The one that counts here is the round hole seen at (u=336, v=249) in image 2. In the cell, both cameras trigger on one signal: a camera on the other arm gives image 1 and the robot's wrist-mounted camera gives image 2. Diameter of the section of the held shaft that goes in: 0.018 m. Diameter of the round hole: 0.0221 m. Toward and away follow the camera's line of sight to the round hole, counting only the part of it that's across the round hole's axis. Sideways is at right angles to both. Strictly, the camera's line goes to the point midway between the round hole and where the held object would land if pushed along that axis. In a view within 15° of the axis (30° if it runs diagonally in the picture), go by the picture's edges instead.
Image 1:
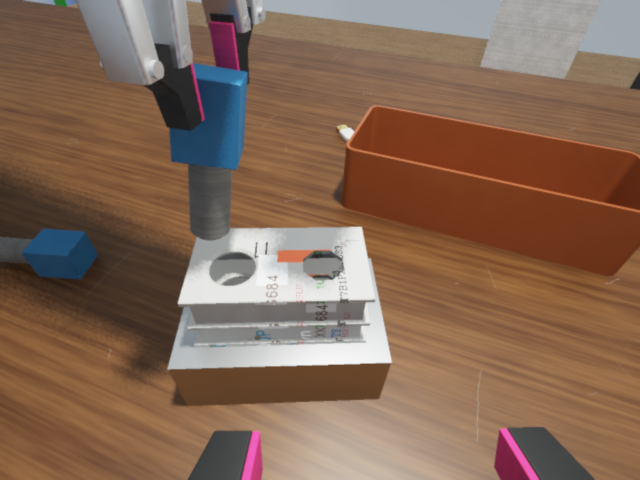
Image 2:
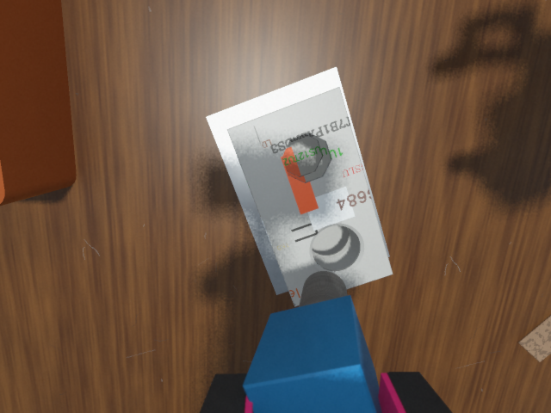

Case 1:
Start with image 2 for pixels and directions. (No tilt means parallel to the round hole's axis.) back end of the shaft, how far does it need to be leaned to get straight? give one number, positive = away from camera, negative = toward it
+10°
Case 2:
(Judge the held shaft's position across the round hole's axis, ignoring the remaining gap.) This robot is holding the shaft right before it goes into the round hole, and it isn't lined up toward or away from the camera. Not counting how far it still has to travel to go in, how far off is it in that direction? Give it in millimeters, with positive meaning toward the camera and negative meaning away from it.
-8 mm
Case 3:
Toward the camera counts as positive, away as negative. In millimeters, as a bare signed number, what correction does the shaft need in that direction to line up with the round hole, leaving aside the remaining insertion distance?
8
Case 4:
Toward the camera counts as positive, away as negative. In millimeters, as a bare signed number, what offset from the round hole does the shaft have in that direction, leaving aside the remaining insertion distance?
-8
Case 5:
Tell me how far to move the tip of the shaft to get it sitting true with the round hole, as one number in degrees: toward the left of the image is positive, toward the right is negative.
9°
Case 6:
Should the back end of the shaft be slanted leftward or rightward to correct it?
It should be slanted rightward.
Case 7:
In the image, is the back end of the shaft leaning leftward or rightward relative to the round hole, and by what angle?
Leftward, 9°
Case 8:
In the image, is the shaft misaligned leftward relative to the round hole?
Yes
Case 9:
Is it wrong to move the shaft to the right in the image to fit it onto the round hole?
No
